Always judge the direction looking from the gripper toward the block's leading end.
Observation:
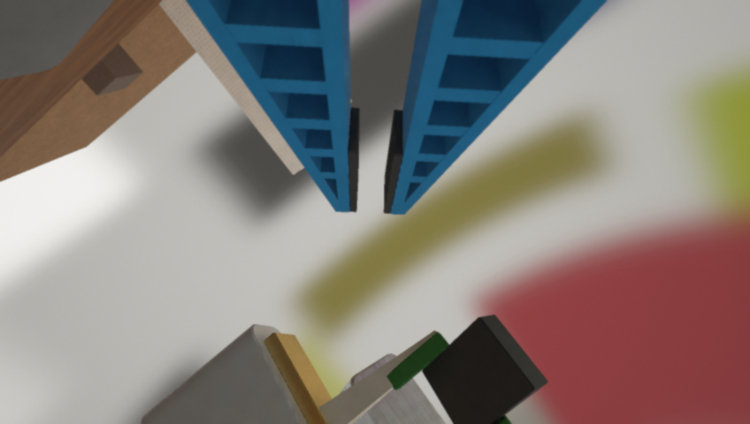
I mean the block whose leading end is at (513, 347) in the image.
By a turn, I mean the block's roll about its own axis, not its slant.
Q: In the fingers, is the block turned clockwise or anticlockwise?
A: anticlockwise
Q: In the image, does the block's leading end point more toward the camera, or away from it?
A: toward
